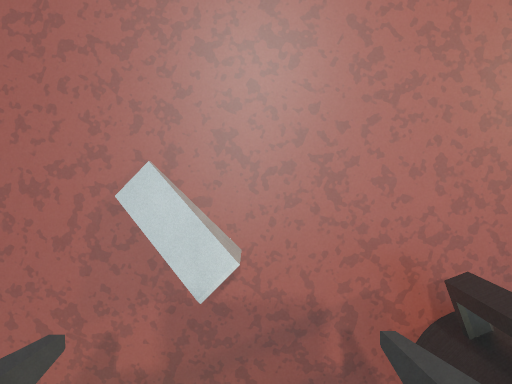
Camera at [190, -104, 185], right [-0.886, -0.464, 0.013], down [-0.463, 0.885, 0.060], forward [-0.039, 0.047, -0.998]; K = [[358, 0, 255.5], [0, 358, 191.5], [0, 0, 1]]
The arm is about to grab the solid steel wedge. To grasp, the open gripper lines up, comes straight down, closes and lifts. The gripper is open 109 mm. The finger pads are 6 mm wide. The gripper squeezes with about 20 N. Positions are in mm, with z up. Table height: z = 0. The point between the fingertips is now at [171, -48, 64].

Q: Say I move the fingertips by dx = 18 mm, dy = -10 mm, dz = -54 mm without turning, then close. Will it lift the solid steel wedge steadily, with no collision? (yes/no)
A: yes

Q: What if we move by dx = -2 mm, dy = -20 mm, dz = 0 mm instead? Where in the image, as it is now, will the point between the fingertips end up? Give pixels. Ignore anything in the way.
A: [255, 291]

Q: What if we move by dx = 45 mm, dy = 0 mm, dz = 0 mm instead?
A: [106, 280]

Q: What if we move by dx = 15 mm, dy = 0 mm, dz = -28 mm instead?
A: [197, 292]
